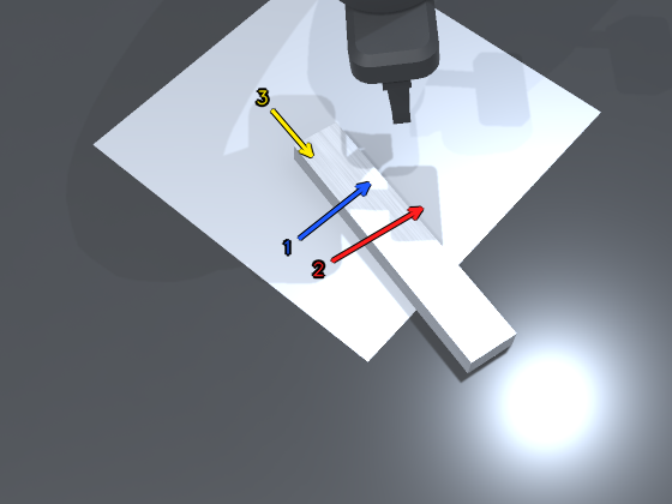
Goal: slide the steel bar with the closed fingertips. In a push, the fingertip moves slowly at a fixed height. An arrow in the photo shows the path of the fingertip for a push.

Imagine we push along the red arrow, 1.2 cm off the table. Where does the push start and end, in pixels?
From [333, 260] to [420, 209]

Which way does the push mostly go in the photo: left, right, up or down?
right

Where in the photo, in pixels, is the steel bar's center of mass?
[398, 240]

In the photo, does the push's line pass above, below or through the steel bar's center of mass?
Above it

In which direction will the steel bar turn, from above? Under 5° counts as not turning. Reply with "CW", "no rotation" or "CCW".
CW
